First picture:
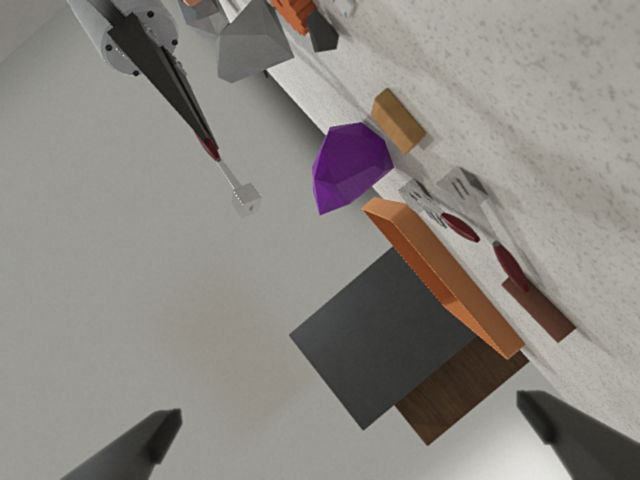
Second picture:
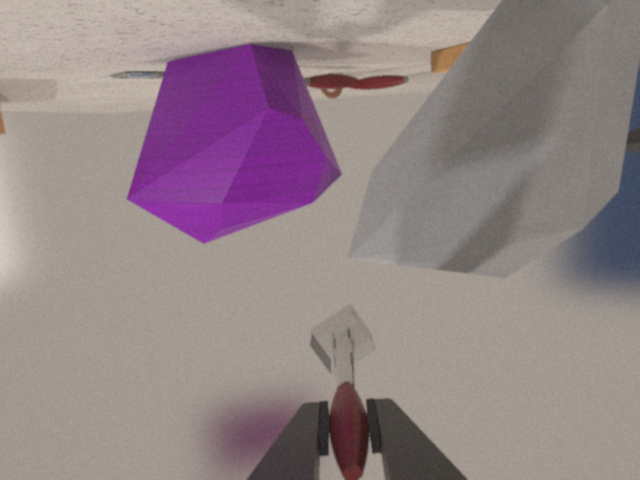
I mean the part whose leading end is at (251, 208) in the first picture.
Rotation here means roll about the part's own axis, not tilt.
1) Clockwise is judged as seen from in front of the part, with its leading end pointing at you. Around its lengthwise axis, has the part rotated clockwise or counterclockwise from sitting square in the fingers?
clockwise
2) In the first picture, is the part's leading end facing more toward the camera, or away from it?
toward
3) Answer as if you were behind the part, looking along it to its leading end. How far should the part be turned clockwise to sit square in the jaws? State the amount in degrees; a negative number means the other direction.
31
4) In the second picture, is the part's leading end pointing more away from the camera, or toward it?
away
